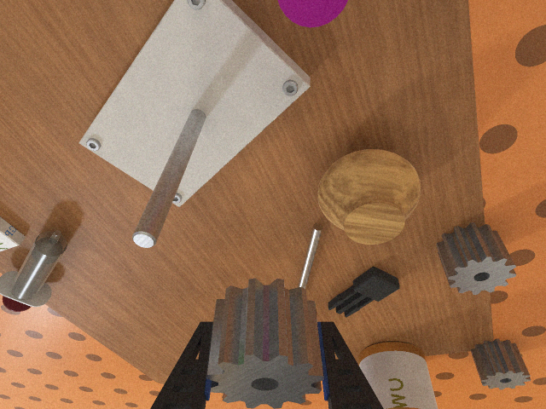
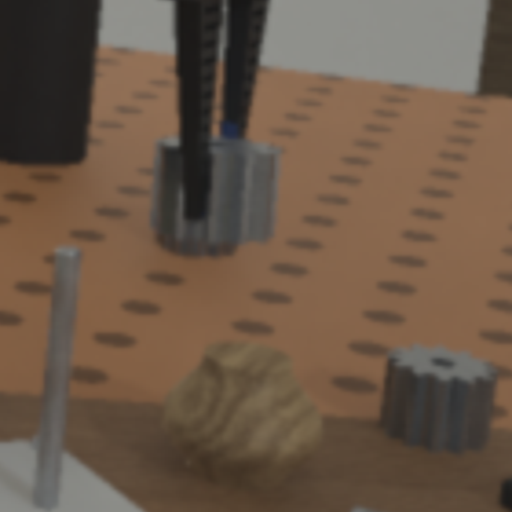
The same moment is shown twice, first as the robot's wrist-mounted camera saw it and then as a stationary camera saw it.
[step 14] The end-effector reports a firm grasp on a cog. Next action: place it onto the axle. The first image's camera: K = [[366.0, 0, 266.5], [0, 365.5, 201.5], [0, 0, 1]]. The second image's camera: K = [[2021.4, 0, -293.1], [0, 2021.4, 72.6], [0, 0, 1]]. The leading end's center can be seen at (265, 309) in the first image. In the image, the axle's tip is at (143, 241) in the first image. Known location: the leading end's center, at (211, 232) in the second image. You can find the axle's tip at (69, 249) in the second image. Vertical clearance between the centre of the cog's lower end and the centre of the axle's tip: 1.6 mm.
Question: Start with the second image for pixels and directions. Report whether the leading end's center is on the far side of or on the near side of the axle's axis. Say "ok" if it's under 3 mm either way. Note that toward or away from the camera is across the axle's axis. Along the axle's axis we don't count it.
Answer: Far side
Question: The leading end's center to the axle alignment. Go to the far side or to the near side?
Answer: Near side
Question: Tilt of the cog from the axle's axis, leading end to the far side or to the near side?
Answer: Near side
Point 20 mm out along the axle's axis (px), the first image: (116, 303)
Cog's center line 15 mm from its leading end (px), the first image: (265, 354)
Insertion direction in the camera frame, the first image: [0.08, -0.67, 0.74]
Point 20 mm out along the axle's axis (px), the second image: (75, 174)
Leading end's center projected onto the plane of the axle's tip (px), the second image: (210, 237)
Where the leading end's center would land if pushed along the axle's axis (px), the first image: (265, 305)
